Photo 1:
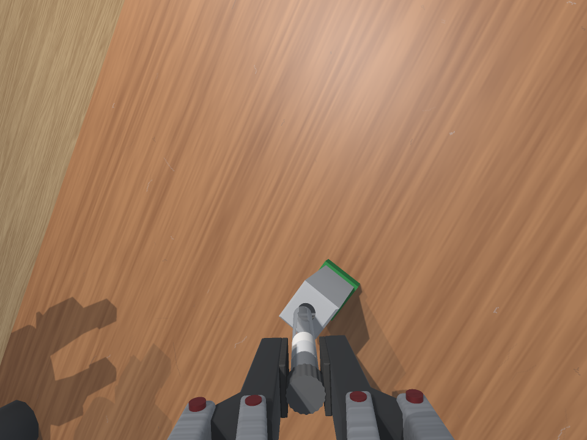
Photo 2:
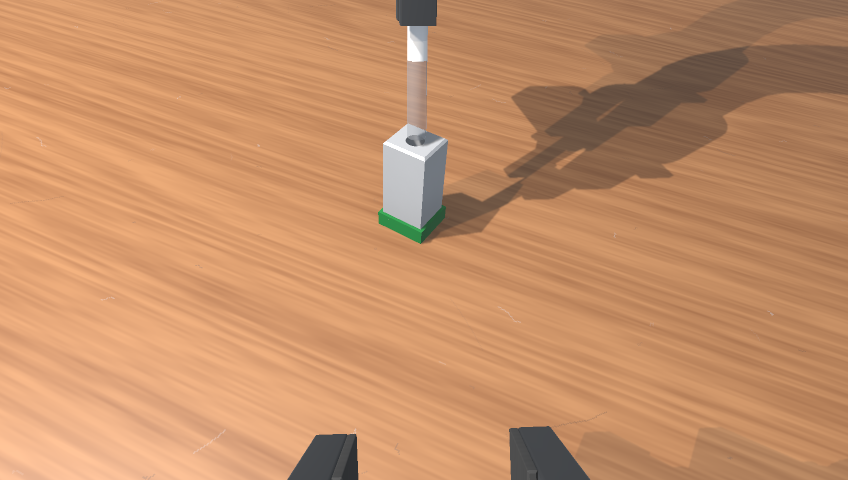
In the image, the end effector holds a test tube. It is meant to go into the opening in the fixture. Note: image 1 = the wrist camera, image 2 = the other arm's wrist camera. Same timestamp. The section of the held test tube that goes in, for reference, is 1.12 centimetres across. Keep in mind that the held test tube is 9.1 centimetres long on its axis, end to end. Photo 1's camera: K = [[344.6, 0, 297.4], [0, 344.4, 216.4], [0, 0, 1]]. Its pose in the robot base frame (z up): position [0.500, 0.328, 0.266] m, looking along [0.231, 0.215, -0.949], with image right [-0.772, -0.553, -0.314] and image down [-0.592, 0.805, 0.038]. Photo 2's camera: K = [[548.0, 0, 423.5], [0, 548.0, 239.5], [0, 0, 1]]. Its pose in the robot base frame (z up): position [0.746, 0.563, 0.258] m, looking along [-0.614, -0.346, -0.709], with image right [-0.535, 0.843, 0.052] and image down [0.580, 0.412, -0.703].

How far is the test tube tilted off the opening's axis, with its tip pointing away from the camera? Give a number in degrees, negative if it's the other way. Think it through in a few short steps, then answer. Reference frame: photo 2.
If it were straight, the test tube would be seen about 55° from end-on
It's seen about 73° from end-on
Its rear end leans 73 - 55 = 18° farther from the camera, so its tip points closer to the camera
Answer: -18

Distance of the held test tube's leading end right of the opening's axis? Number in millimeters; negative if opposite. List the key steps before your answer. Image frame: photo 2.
Tip at x=416, y=137, opening at x=415, y=140
Gap along the axis ≈ 3.0 mm
Pushed straight in, it lands at x=416, y=142
Its miss has a component of 1.4 px right
Scale that way ≈ 1.65 px/mm
Offset = 1.4 / 1.65 = 0.8 mm
Answer: 0.8

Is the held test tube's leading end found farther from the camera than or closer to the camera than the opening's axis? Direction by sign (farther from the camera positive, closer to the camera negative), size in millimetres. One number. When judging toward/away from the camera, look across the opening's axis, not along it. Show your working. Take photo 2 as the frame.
Photo 2: tip at x=416, y=137, opening at x=415, y=140
Photo 1: tip at x=302, y=314, opening at x=306, y=312
Let g be the gap along the axis, d the offset away from photo 2's camera, and s the offset to the right in photo 2
s ≈ 0.8 mm
In photo 2 it looks 1.6 mm out along the axis: 0.82 g + 0.57 d = 1.6
In photo 1 it looks 2.6 mm out along the axis: 0.41 g - 0.56 d + 0.72 s = 2.6
Solving: g = 3.0 mm, d = -1.4 mm
Answer: -1.4
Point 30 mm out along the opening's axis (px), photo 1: x=290, y=329
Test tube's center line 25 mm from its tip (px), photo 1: x=303, y=328
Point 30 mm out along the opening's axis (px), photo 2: x=417, y=96
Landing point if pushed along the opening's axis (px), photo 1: x=304, y=313
